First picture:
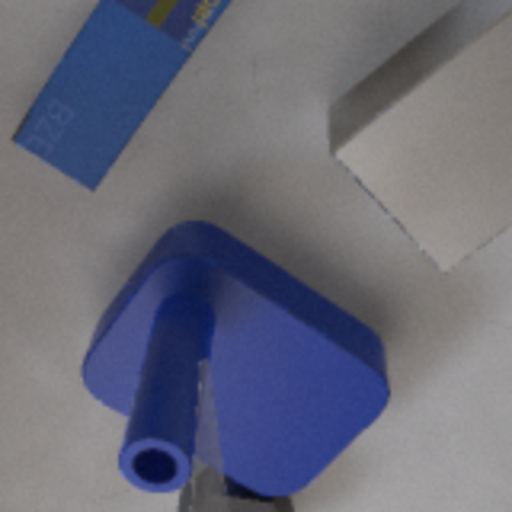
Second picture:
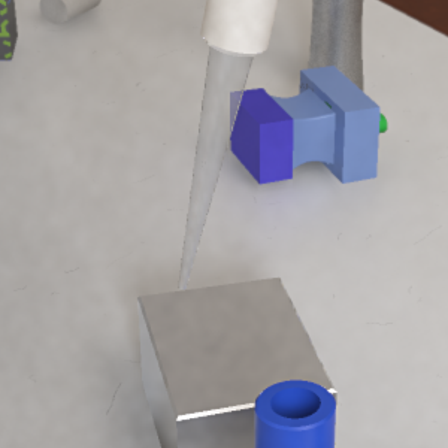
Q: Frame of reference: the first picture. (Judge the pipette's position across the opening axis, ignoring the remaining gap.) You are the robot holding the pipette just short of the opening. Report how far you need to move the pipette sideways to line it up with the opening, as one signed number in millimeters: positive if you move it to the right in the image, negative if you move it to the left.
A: -4.6 mm
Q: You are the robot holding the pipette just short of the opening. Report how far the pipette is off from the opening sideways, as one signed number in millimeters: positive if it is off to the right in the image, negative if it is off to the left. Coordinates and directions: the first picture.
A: +4.6 mm
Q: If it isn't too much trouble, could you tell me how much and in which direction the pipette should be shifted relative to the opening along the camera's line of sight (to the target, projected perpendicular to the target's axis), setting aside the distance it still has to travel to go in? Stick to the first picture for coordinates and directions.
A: 27.5 mm away from the camera
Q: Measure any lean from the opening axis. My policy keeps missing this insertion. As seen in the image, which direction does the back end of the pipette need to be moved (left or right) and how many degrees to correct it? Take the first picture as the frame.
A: Left, 8 degrees
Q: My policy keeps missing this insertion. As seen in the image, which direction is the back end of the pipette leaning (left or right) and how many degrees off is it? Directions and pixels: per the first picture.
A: Right, 8 degrees
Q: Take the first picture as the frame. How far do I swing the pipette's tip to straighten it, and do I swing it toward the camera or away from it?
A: 9°, away from the camera
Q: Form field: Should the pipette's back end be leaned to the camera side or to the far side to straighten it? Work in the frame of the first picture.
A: The back end should be leaned 9° to the camera side.
